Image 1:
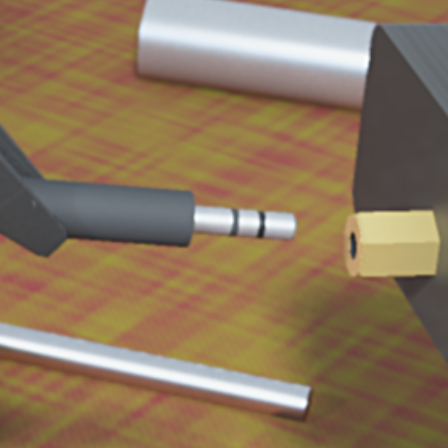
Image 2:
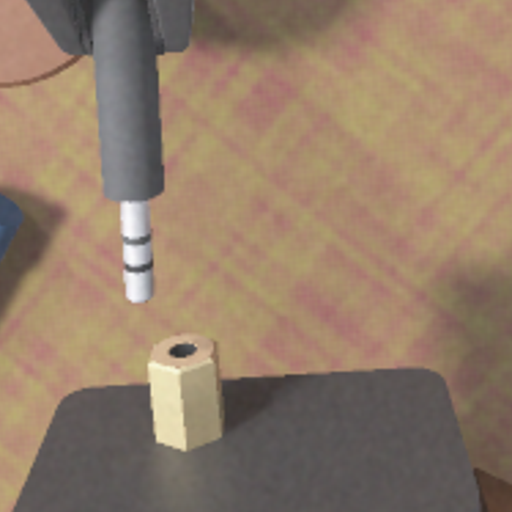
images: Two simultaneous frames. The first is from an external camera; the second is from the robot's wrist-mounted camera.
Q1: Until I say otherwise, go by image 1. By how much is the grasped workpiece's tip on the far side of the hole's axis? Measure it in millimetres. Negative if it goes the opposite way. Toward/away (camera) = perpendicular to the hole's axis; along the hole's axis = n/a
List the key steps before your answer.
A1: Image 1: leading end at [294, 227], hole at [353, 245]
Image 2: leading end at [140, 297], hole at [182, 350]
Let g be the gap along the axis, d the offset away from image 1's camera, and s the offset downward in image 1
s ≈ -2.6 mm
In image 1 it looks 7.5 mm out along the axis: 0.96 g + 0.29 d = 7.5
In image 2 it looks -4.4 mm across the axis (right is positive): 0.95 d - 0.3 s = -4.4
Solving: g = 9.5 mm, d = -5.5 mm
Answer: -5.5
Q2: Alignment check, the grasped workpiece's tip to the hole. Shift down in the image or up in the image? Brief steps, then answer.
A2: Leading end at [294, 227], hole at [353, 245]
Gap along the axis ≈ 9.5 mm
Pushed straight in, it lands at [364, 225]
Its miss has a component of 19.6 px up in the image
Scale that way ≈ 7.64 px/mm
Offset = 19.6 / 7.64 = 2.6 mm
Answer: Down
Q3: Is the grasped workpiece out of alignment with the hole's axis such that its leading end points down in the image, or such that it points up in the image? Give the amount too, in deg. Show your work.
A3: Leading end at [294, 227]
30 mm back along its center line: [65, 209]
If it were straight, that would be at [65, 233]
The difference has a component of 23.8 px up in the image
At about 7.93 px/mm, that's 23.8 / 7.93 = 3.0 mm
Its back end leans asin(3.0 / 30) = 6° that way, so its leading end points down in the image
Answer: Down, 6°
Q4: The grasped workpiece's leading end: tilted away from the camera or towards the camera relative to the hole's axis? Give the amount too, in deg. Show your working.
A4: Leading end at [294, 227]
30 mm back along its center line: [65, 209]
If it were straight, that would be at [65, 233]
The difference has a component of 0.6 px away from the camera
At about 1.51 px/mm, that's 0.6 / 1.51 = 0.4 mm
Its back end leans asin(0.4 / 30) = 1° that way, so its leading end points towards the camera
Answer: Towards, 1°
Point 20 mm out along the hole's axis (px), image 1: [205, 249]
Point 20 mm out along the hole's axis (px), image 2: [167, 198]
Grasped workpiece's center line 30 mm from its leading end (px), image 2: [125, 59]
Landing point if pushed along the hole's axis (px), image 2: [148, 372]
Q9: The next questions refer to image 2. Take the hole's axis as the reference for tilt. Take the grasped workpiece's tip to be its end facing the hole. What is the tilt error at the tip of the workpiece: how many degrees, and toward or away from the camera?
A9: 5° away from the camera
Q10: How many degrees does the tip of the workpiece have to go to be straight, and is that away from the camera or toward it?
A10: 5°, toward the camera
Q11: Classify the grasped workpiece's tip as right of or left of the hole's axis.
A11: Left
